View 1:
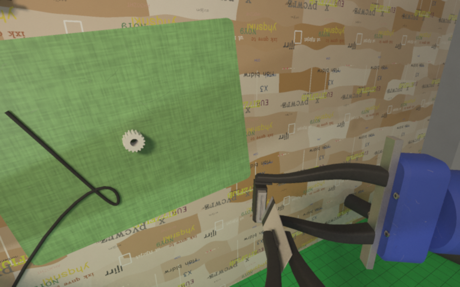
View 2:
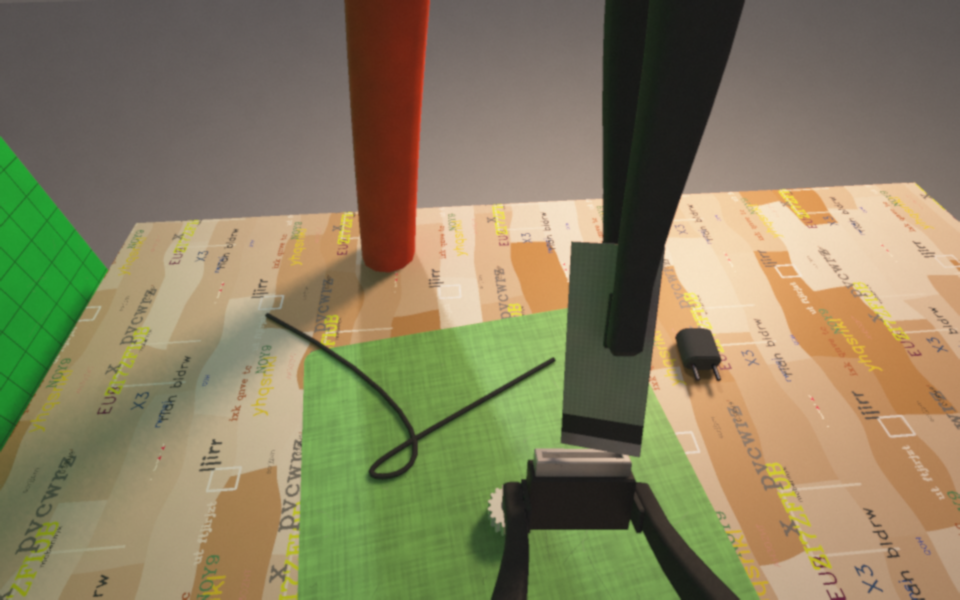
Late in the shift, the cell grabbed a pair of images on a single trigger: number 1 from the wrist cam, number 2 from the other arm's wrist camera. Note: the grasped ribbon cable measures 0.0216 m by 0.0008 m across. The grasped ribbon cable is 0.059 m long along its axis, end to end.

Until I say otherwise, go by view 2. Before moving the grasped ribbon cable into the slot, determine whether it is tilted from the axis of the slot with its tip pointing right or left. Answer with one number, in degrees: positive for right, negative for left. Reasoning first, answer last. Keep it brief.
Tip at [599, 449]
50 mm back along its center line: [614, 278]
If it were straight, that would be at [622, 279]
The difference has a component of 8.2 px left
At about 4.28 px/mm, that's 8.2 / 4.28 = 1.9 mm
Its tail end leans asin(1.9 / 50) = 2° that way, so its tip points right
Final answer: 2

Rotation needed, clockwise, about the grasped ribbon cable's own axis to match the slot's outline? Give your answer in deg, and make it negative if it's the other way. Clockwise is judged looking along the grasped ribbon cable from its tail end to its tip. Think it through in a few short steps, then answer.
Across its tip, its midline runs from [561, 442] to [639, 456]
Matched to the slot, that would run from [561, 450] to [637, 448]
So it's rolled about 19° clockwise
Final answer: -19

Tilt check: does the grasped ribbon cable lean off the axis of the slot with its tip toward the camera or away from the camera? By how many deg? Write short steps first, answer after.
If it were straight, the grasped ribbon cable would be seen about 53° from end-on
It's seen about 53° from end-on
Its tail end leans 53 - 53 = 0°
Final answer: 0 degrees

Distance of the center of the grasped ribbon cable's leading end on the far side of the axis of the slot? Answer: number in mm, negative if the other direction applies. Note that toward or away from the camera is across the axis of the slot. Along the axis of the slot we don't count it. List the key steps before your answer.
View 2: tip at [599, 449], slot at [582, 454]
View 1: tip at [267, 207], slot at [261, 208]
Let g be the gap along the axis, d the offset away from view 2's camera, and s the offset to the right in view 2
s ≈ 4.4 mm
In view 2 it looks 2.3 mm out along the axis: 0.79 g + 0.61 d - 0.01 s = 2.3
In view 1 it looks 0.3 mm out along the axis: 0.54 g - 0.47 d - 0.7 s = 0.3
Solving: g = 4.5 mm, d = -2.0 mm
Final answer: -2.0

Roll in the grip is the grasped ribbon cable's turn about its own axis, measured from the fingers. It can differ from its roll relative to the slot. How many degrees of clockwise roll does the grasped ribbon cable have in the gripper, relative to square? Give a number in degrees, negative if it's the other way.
19
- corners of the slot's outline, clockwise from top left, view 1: [261, 195], [263, 195], [262, 220], [259, 220]
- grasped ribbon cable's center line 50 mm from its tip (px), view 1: [280, 257]
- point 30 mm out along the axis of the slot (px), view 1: [267, 232]
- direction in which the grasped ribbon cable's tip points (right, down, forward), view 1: [0.00, -0.31, 0.95]
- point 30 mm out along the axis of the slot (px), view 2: [593, 362]
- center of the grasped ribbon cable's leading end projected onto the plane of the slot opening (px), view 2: [597, 462]
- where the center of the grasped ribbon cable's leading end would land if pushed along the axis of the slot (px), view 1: [266, 204]

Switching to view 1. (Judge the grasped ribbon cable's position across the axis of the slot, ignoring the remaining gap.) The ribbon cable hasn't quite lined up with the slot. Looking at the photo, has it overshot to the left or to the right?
It has overshot to the right.

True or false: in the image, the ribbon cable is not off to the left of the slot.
True
